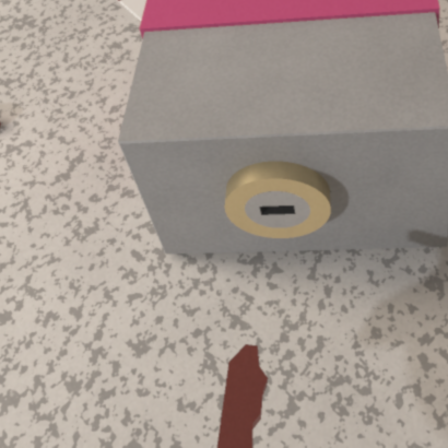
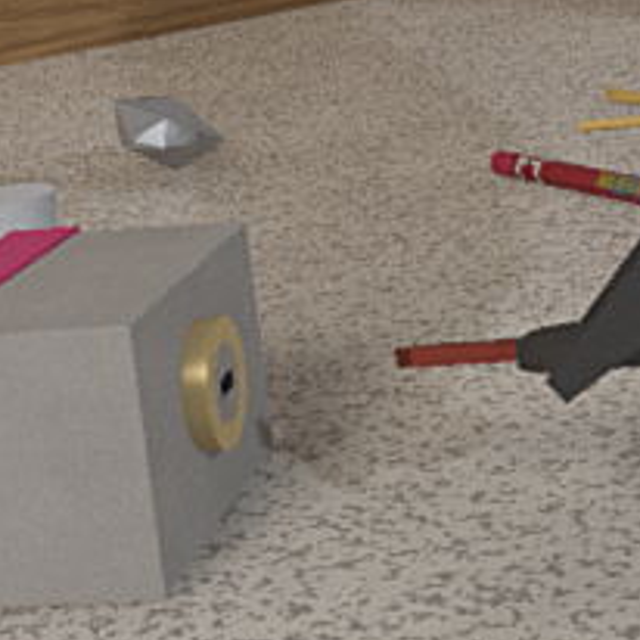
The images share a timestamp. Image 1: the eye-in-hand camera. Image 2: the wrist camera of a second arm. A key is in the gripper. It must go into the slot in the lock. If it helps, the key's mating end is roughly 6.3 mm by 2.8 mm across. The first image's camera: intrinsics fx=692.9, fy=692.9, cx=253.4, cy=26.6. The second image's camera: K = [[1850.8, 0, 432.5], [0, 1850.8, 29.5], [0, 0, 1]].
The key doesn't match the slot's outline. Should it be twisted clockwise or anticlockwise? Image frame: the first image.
anticlockwise
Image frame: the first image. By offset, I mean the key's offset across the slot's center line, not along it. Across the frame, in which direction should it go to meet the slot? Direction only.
right
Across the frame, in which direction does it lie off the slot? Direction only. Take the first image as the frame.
left
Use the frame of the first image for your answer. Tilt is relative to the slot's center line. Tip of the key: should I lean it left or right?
Left.
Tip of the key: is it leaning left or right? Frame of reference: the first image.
Right.
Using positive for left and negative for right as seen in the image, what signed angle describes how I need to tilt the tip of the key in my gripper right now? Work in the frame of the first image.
4°
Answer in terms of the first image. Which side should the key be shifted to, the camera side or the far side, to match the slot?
The far side, 2.8 mm.
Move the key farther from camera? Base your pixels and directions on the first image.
Yes
